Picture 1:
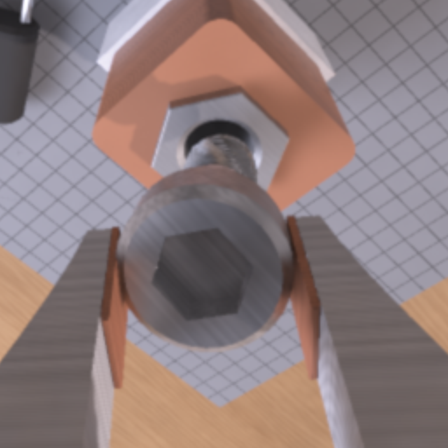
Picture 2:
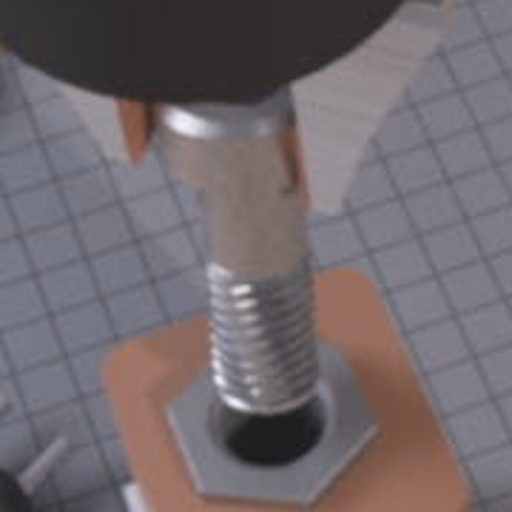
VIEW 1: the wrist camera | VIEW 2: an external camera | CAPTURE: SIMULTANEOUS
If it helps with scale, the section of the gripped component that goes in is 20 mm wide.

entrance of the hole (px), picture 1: (219, 153)
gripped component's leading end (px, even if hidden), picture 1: (221, 168)
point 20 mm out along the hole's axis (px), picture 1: (222, 194)
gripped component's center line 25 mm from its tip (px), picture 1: (216, 196)
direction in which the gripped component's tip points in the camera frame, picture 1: [0.16, -0.15, 0.97]
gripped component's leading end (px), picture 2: (269, 383)
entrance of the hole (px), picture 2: (271, 415)
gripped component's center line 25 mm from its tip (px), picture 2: (258, 278)
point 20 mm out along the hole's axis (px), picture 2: (259, 360)
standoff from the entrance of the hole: 10 mm
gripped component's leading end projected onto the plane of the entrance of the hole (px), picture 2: (275, 410)
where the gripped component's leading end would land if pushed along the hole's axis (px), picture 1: (219, 149)

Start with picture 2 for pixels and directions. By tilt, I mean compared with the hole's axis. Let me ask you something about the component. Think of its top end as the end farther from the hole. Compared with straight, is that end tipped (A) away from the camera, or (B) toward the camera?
A

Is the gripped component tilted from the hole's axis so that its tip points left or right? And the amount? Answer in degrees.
5° left

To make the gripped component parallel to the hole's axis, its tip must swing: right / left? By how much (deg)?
5° right

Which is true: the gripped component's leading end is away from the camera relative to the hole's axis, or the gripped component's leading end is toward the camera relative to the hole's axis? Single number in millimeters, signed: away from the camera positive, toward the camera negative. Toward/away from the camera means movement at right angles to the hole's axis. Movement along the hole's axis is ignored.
1

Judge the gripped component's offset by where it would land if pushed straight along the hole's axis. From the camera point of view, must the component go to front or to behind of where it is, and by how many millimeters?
To front, 1 mm
